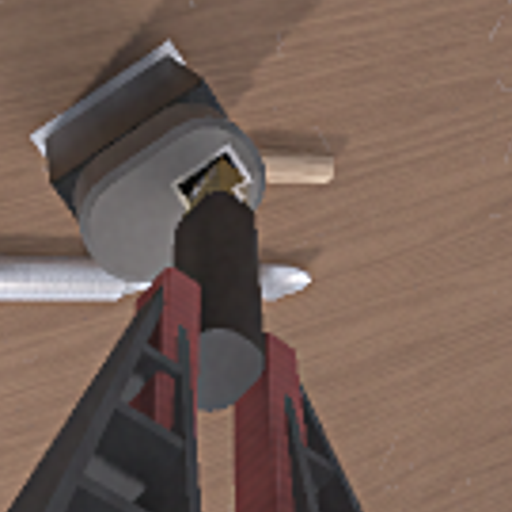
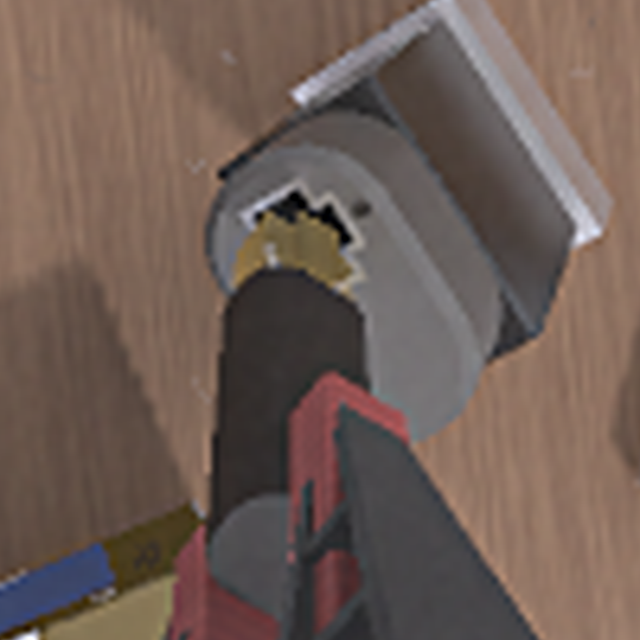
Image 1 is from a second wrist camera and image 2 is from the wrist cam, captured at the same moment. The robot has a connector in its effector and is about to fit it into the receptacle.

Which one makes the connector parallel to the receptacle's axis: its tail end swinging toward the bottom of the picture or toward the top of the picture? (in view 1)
Up
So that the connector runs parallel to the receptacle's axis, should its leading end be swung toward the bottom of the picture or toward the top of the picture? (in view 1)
Down
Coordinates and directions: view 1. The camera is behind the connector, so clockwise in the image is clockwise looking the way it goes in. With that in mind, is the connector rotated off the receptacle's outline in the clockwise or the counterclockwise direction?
It's rotated off in the counterclockwise direction.
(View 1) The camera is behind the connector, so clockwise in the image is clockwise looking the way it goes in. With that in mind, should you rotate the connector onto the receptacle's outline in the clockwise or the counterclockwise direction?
Rotate it in the clockwise direction.
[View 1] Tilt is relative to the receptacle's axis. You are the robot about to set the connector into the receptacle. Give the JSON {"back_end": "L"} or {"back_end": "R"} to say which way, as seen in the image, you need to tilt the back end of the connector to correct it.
{"back_end": "R"}
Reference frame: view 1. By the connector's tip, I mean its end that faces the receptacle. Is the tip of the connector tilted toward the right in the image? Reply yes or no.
yes
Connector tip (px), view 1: [215, 188]
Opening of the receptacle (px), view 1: [211, 182]
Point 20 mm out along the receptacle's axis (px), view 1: [232, 207]
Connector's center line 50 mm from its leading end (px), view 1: [214, 345]
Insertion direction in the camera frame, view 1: [-0.18, -0.20, 0.96]
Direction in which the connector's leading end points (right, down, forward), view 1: [0.02, -0.44, 0.90]
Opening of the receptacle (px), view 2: [302, 245]
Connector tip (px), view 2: [293, 256]
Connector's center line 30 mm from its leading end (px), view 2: [293, 397]
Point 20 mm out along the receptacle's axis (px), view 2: [256, 296]
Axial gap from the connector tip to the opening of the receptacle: 5 mm
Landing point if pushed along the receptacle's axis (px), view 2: [303, 245]
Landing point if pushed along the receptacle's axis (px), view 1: [211, 182]
